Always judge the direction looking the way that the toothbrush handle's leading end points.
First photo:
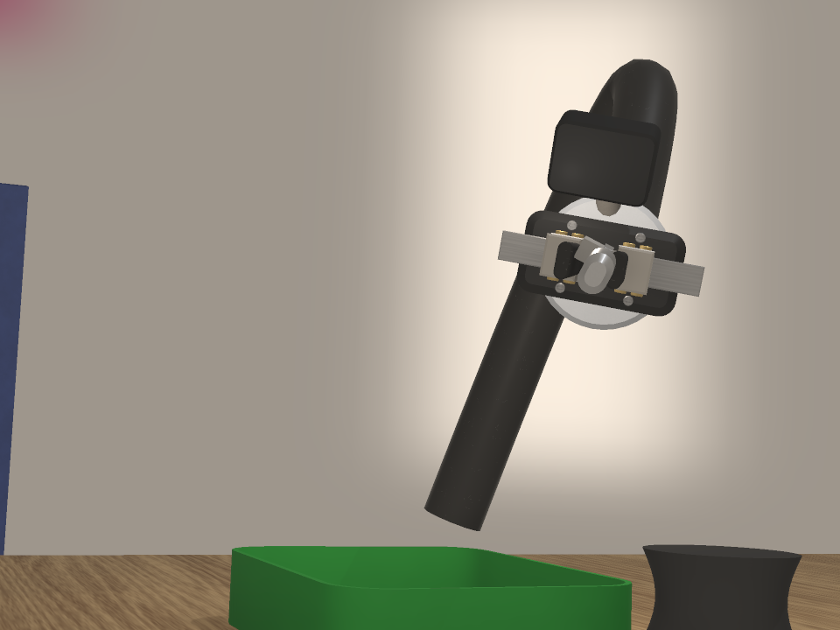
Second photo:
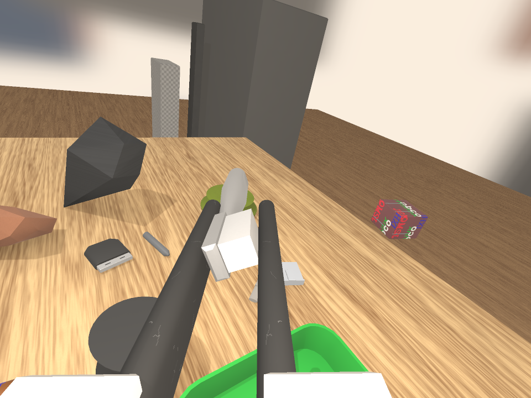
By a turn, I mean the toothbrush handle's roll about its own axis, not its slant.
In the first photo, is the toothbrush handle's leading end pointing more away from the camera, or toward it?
Toward

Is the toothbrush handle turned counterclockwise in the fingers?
Yes
